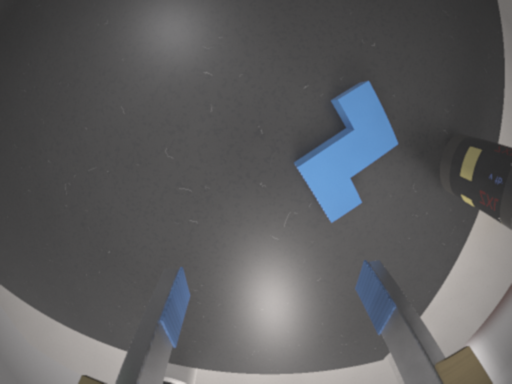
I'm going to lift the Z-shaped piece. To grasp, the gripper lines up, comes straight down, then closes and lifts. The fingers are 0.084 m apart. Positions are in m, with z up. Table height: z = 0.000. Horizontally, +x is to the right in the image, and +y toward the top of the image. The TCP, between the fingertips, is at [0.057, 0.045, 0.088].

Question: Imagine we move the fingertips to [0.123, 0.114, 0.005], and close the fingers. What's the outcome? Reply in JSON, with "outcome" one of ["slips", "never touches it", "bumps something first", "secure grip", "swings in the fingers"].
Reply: {"outcome": "secure grip"}

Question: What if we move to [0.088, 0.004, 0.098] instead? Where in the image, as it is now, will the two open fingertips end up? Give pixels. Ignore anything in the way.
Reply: [253, 345] and [389, 325]

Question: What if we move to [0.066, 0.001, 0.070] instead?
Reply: [218, 312] and [344, 304]

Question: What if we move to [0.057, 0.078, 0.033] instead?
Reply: [202, 179] and [333, 178]

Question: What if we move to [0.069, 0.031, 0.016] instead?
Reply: [227, 231] and [333, 227]
